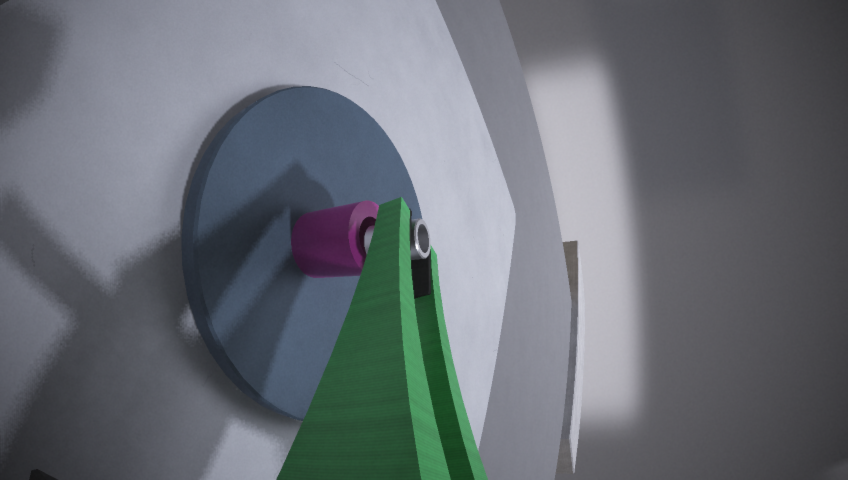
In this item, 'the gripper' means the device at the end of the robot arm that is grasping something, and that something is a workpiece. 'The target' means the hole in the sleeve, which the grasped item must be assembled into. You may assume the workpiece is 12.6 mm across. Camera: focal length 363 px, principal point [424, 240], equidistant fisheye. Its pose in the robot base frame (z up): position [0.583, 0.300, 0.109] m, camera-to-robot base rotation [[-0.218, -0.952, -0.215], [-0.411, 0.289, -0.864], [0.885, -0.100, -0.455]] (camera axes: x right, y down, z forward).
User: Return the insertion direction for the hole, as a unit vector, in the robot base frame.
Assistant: [0.00, 0.00, -1.00]

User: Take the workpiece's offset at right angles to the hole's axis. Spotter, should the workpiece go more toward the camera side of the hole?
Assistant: No

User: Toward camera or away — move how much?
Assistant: 3.2 mm away from the camera.

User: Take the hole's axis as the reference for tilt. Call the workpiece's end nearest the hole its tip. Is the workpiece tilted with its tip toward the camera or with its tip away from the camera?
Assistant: It's tilted 6° with its tip toward the camera.

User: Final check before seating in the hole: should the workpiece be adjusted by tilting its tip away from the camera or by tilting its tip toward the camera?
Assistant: It should be adjusted by tilting its tip 6° away from the camera.

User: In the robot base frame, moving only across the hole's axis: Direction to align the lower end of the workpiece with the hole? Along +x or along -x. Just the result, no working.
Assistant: +x

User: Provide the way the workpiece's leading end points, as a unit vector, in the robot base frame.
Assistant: [0.01, 0.10, -1.00]
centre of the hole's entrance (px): [372, 237]
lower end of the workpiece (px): [374, 244]
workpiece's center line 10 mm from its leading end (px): [401, 241]
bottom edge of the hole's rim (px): [374, 258]
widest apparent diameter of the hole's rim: 42 px
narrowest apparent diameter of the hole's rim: 24 px
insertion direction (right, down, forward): [-0.88, 0.10, 0.45]
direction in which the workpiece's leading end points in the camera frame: [-0.92, 0.12, 0.37]
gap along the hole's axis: 2.8 mm
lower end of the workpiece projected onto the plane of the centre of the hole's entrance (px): [367, 245]
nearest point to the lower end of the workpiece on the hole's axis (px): [378, 236]
